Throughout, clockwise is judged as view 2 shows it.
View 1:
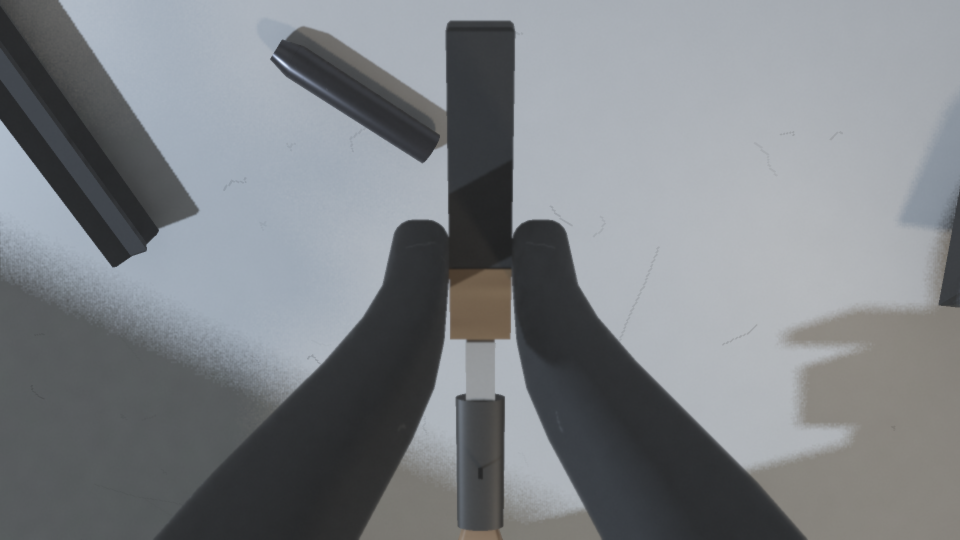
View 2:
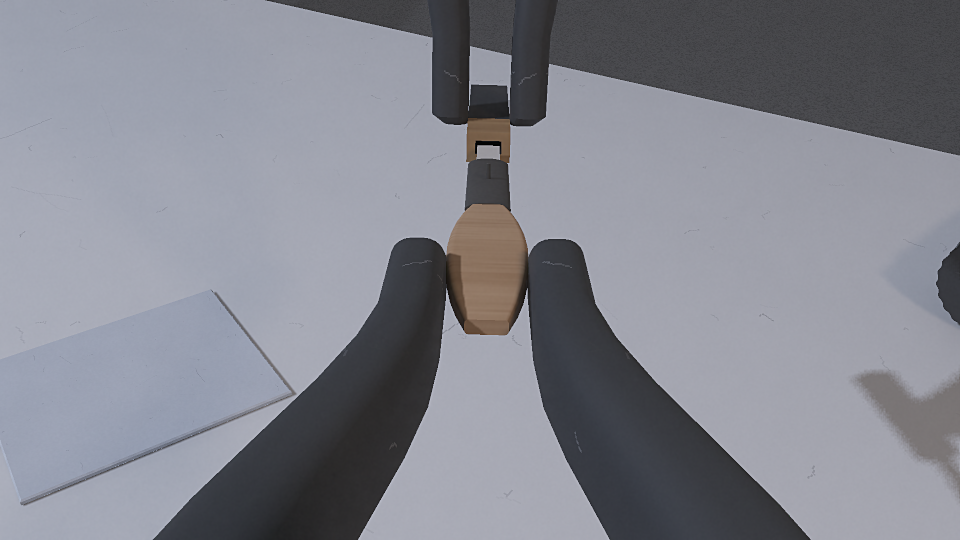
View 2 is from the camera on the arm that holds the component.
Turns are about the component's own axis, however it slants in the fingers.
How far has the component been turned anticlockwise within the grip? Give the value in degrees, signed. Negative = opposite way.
-1
